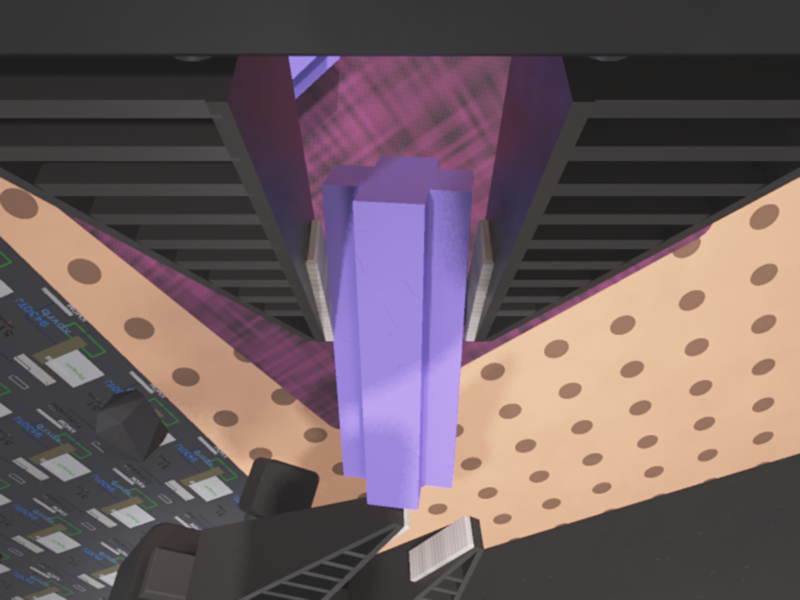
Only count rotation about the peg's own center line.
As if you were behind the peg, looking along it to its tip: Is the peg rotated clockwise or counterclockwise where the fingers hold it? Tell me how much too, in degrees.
8° clockwise

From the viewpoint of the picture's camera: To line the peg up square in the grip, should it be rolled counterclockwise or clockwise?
Counterclockwise

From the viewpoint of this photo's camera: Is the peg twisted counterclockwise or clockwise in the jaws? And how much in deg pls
8° clockwise
